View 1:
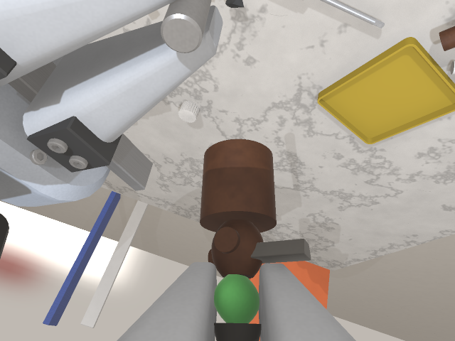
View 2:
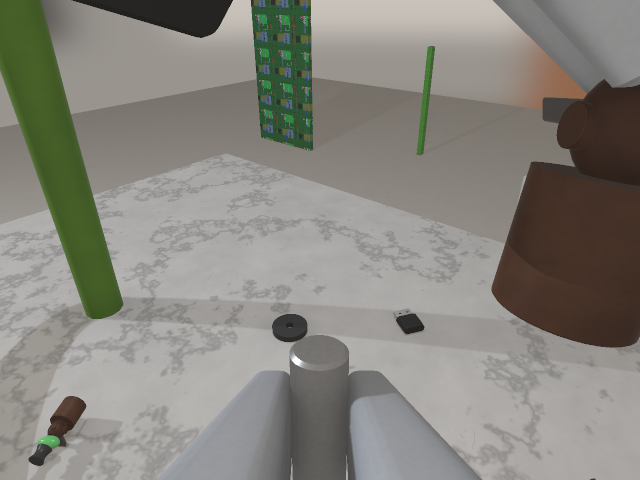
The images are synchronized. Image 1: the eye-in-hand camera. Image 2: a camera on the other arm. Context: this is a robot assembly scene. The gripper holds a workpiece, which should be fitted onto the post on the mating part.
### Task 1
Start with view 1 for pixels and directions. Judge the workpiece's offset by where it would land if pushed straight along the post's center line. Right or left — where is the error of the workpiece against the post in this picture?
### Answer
Right

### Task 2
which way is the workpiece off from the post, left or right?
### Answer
right

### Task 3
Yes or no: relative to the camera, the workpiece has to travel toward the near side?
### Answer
Yes

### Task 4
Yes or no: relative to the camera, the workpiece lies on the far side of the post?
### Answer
Yes

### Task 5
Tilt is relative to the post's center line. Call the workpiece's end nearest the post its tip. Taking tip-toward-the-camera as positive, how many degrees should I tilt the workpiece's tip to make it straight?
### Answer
-8 degrees

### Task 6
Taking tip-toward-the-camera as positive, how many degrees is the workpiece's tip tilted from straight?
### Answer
8 degrees

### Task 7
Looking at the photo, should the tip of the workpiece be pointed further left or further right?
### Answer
It should be pointed further right.

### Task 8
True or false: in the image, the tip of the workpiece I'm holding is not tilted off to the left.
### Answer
False
